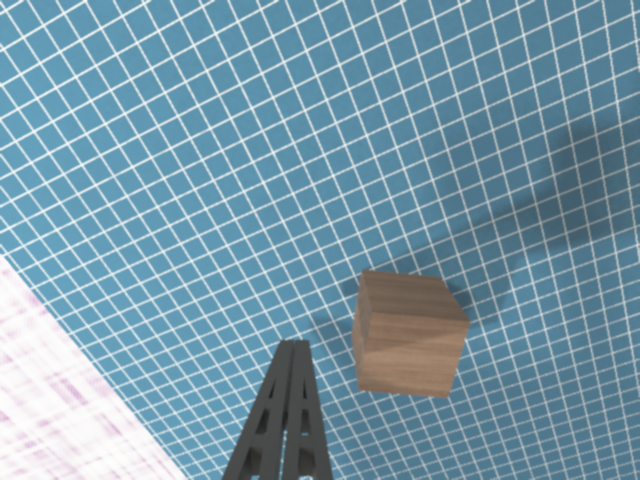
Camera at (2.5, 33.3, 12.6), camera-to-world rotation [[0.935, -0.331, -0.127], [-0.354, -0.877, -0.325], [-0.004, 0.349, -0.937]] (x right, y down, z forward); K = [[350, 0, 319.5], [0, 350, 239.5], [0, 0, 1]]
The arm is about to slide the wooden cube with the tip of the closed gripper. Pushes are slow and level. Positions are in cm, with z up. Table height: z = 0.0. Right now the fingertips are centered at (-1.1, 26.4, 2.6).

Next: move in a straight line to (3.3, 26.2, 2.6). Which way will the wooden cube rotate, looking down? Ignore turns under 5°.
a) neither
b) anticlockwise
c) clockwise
c

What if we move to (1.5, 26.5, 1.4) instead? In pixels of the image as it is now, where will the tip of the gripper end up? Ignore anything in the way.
(360, 305)

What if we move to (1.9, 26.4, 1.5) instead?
(371, 304)
